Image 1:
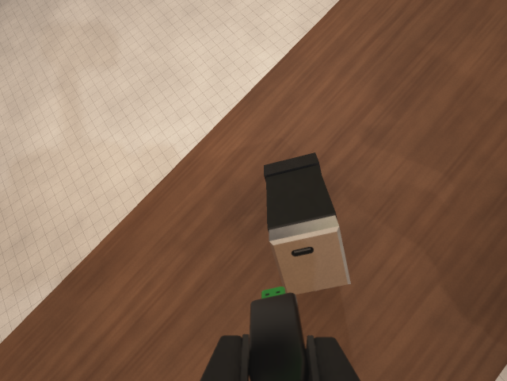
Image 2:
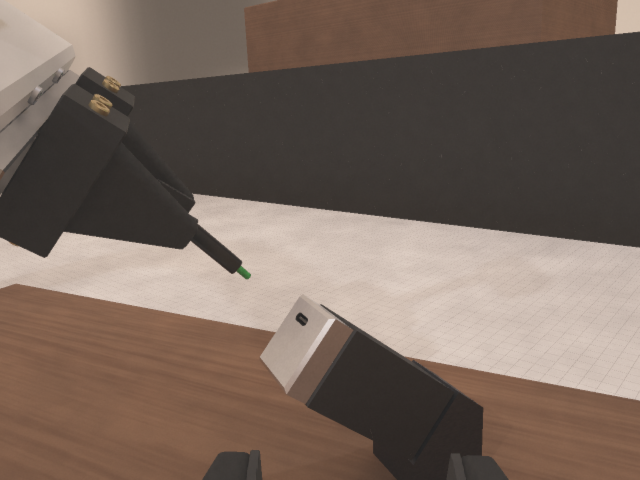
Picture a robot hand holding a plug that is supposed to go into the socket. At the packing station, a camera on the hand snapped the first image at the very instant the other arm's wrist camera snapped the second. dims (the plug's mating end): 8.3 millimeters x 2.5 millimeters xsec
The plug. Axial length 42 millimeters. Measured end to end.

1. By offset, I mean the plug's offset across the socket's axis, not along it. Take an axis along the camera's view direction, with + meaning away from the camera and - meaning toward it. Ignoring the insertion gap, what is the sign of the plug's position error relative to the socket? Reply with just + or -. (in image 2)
+
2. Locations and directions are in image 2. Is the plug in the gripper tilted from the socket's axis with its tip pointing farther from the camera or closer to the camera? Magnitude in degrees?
Farther, 3°
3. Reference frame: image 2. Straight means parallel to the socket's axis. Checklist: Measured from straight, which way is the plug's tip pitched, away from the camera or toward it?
The tip is pitched 3° away from the camera.
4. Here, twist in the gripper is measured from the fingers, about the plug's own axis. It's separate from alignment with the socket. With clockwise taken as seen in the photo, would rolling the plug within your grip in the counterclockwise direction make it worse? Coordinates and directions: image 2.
Yes
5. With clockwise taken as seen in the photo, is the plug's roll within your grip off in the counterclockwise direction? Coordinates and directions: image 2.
Yes
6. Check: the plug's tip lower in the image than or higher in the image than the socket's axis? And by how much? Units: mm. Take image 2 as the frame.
Higher, 3 mm
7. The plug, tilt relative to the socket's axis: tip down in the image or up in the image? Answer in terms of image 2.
Down
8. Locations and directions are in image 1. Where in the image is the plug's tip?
(273, 290)
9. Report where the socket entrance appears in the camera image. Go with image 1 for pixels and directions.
(302, 251)
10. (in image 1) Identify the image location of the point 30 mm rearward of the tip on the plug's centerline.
(277, 355)
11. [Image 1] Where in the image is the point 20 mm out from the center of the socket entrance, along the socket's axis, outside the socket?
(308, 285)
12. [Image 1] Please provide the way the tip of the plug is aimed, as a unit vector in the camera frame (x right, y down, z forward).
[0.01, -0.31, 0.95]
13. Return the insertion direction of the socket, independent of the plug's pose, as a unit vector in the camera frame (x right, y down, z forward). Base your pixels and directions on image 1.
[0.02, -0.43, 0.90]
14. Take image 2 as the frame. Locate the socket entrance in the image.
(301, 319)
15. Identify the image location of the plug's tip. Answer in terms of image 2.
(246, 274)
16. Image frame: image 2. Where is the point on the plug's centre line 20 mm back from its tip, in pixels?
(204, 240)
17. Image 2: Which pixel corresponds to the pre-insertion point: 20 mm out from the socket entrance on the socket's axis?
(257, 292)
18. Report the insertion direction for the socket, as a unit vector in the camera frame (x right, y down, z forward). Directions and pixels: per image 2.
[0.73, 0.52, 0.45]
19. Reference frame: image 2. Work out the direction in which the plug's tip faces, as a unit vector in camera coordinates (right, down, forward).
[0.63, 0.61, 0.48]
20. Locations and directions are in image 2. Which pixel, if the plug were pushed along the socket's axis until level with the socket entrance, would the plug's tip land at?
(292, 303)
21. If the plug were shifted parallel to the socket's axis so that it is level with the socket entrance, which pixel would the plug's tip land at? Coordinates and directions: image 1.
(271, 253)
